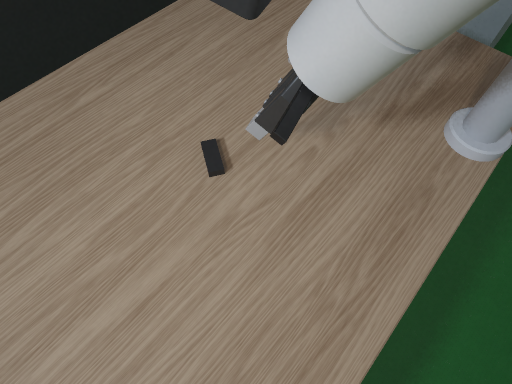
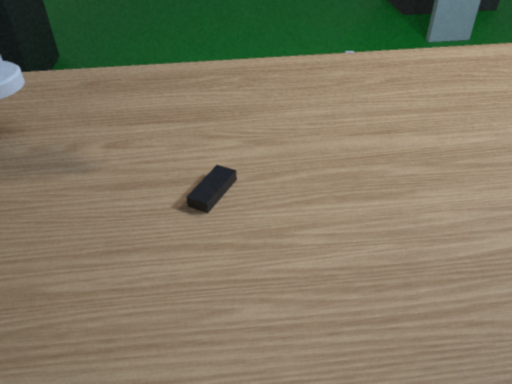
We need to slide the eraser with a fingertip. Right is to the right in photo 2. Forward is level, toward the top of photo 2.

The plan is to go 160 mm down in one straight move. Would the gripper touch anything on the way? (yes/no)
no
